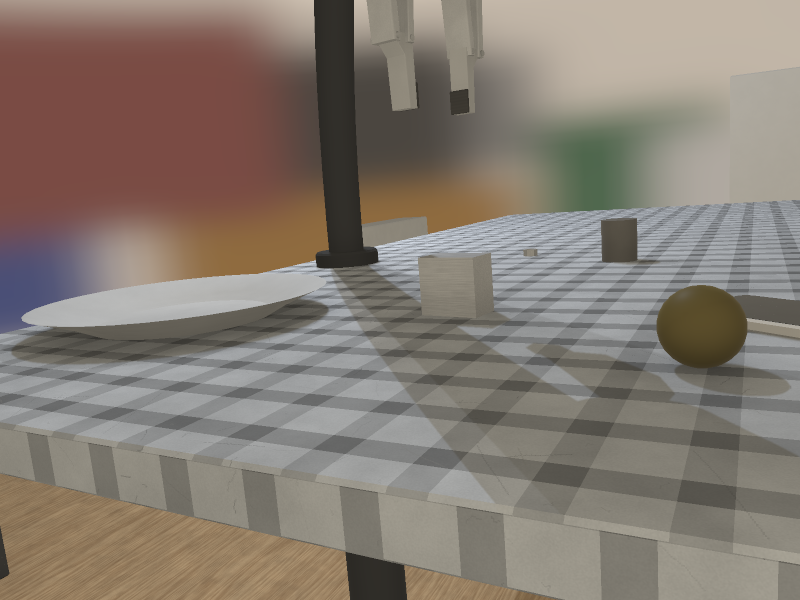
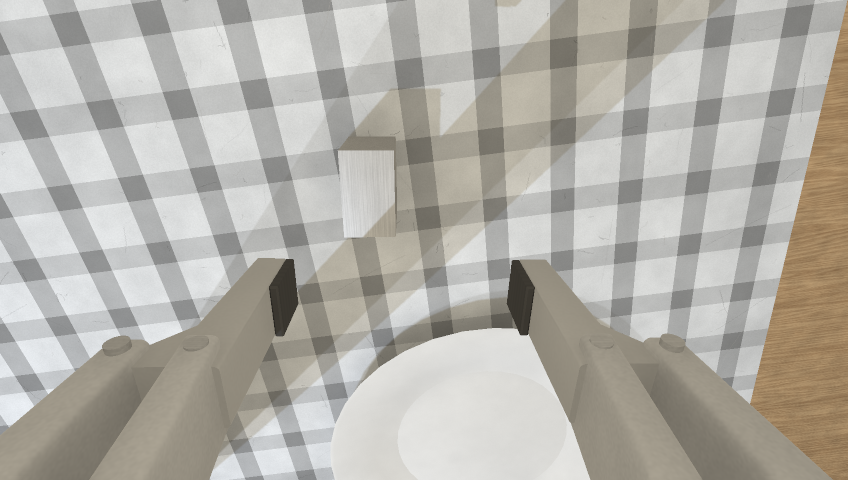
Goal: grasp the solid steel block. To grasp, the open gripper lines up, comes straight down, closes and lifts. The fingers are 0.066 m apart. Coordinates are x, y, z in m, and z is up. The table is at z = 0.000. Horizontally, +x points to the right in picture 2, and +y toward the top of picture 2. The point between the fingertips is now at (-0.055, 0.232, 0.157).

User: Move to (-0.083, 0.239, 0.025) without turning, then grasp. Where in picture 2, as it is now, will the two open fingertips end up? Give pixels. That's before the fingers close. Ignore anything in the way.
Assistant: (301, 163) and (412, 165)

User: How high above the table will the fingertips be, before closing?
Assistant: 0.025 m

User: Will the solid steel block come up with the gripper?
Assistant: Yes

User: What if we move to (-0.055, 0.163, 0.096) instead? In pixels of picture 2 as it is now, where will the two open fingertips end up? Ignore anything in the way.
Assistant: (341, 344) and (471, 343)

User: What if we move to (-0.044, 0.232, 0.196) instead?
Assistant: (305, 364) and (596, 362)
